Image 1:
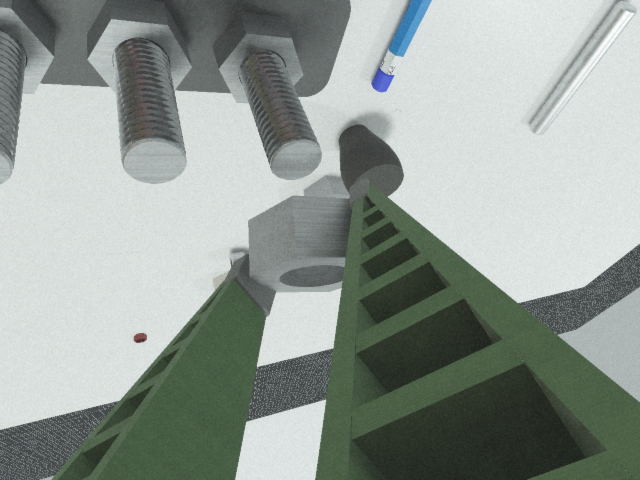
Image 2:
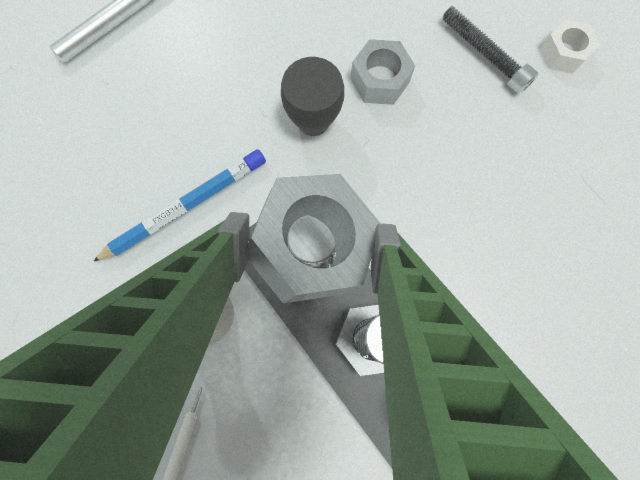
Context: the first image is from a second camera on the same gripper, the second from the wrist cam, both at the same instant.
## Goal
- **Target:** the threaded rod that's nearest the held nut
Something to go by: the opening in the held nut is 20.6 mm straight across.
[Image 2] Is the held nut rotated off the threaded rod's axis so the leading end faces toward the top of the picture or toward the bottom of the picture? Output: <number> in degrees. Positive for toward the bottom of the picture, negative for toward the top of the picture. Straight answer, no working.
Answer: 2.8
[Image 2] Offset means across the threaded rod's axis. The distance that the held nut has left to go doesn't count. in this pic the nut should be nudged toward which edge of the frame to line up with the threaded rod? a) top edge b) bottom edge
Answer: a
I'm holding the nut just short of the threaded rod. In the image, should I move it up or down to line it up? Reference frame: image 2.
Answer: up
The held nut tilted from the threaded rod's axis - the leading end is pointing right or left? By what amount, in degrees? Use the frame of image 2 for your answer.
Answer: left, 16.5°
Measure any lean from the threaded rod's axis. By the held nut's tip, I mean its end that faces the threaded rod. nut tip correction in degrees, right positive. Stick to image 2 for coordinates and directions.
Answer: 16.5
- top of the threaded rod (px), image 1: (297, 162)
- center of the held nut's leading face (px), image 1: (310, 221)
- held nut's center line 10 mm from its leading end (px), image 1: (313, 253)
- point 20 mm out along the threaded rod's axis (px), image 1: (313, 204)
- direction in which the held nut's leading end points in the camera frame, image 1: [-0.09, -0.93, 0.37]
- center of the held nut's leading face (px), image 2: (303, 246)
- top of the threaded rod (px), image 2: (312, 238)
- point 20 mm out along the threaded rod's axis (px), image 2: (311, 224)
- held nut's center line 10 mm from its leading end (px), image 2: (312, 238)
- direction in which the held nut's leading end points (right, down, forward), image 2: [-0.28, 0.27, 0.92]
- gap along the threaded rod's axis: 33.4 mm
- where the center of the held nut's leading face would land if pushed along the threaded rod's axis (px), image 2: (307, 265)
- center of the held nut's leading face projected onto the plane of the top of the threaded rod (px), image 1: (282, 144)
